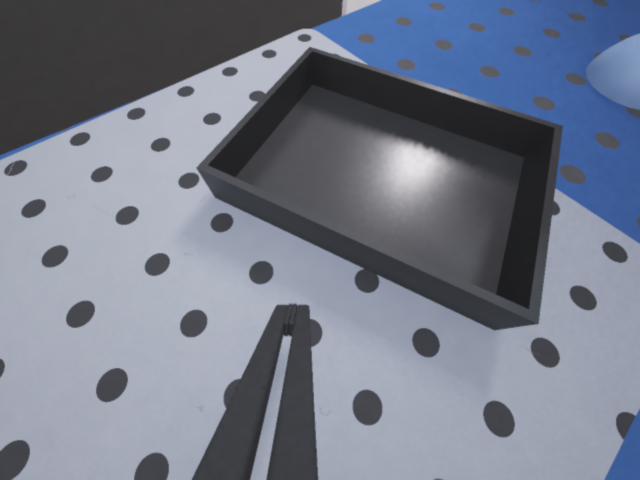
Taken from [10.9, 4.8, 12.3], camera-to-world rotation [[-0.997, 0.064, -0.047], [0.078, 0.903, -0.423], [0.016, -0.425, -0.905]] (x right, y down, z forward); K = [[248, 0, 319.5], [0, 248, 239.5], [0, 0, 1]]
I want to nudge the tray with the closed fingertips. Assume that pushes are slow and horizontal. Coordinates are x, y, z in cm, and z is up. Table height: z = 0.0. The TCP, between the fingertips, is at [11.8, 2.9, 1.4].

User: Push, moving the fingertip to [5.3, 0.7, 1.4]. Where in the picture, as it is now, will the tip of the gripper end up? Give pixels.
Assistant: [427, 250]

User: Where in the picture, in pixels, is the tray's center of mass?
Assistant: [382, 169]

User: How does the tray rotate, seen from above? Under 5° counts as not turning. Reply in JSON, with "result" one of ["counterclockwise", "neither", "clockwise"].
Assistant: {"result": "counterclockwise"}
